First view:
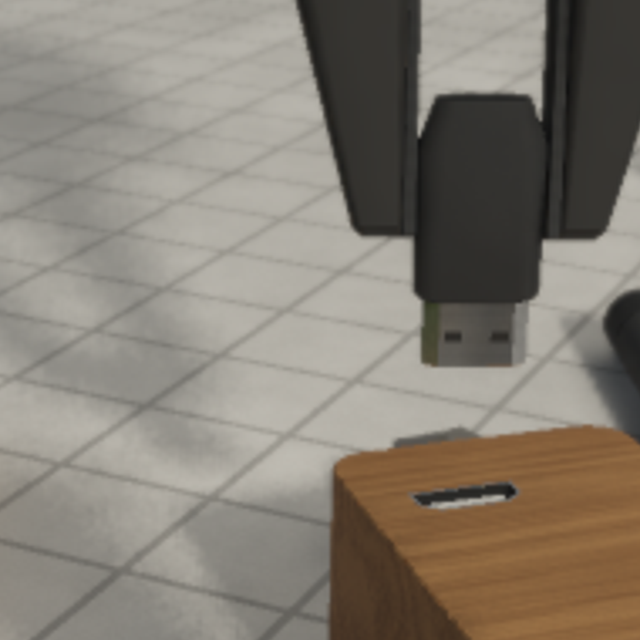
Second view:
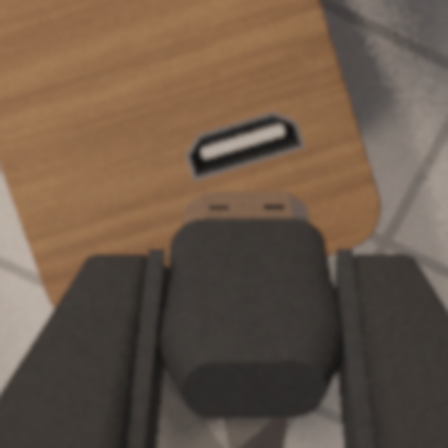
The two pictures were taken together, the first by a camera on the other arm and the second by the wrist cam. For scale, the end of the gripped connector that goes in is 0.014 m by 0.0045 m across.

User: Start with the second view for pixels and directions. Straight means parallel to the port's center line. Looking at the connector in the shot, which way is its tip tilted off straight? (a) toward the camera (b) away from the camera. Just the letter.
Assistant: a

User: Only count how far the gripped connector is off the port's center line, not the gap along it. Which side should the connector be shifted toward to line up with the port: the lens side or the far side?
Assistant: the lens side

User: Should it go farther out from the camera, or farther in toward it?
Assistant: Farther in toward the camera, 1 mm.

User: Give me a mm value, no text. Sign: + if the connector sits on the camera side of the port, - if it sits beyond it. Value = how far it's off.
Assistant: -1

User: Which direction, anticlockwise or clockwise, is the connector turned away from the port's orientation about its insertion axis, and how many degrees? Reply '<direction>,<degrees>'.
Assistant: clockwise,17

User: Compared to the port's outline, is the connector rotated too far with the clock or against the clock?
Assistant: with
